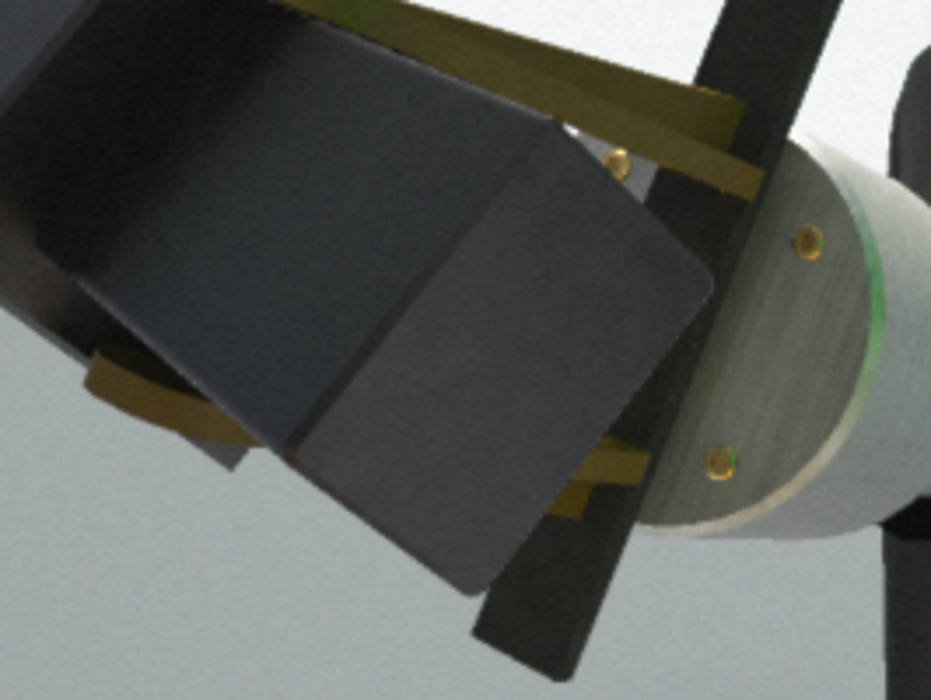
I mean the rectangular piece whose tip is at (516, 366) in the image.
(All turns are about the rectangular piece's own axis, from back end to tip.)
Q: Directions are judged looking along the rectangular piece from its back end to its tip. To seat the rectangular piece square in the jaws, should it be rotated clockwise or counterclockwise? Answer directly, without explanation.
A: Clockwise
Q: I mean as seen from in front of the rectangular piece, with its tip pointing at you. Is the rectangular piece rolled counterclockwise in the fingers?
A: No
